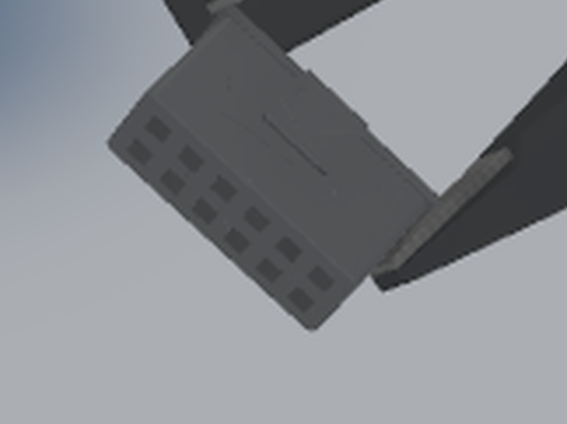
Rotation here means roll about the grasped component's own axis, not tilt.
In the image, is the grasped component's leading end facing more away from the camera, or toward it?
toward
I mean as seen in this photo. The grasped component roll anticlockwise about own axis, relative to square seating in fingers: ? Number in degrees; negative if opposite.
18.1
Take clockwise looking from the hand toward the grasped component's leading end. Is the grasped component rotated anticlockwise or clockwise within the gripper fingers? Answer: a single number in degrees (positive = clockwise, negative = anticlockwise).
18.1
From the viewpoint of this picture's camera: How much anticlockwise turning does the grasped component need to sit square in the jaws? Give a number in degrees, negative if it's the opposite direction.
-18.1
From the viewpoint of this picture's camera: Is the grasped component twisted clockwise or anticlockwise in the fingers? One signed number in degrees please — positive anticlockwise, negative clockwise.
18.1
